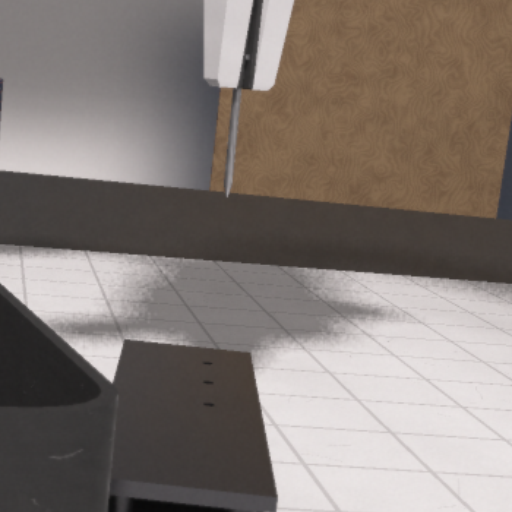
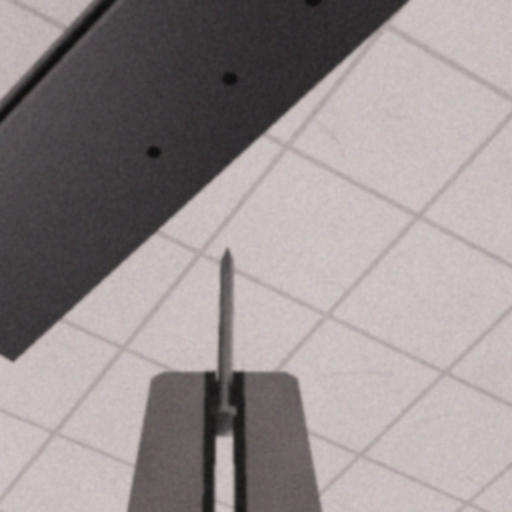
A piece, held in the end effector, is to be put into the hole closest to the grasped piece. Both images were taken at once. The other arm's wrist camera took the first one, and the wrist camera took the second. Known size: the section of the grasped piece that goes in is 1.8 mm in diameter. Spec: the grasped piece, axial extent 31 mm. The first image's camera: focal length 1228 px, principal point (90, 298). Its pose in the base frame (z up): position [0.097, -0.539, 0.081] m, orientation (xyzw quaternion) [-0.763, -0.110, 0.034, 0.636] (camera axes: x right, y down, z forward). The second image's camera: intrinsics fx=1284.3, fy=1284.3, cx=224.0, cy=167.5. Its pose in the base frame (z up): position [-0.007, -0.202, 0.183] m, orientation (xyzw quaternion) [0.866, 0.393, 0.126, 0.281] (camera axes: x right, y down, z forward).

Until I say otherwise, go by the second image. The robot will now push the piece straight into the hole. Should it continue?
Yes. It's lined up and straight, so push it straight in.
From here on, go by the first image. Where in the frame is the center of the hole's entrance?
(208, 382)
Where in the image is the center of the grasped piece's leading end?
(226, 197)
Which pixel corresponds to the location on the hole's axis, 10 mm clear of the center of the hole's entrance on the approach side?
(213, 339)
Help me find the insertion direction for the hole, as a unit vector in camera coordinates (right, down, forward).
[-0.09, 0.98, 0.19]
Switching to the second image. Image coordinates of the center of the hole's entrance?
(230, 79)
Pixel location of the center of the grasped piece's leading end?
(227, 247)
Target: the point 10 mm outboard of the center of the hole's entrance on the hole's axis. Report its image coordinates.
(230, 114)
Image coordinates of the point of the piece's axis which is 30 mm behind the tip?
(223, 420)
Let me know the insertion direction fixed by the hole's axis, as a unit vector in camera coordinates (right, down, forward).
[0.00, -0.59, 0.81]
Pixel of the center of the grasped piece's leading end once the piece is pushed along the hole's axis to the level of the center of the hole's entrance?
(228, 77)
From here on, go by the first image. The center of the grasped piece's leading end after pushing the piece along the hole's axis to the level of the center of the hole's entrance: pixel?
(206, 382)
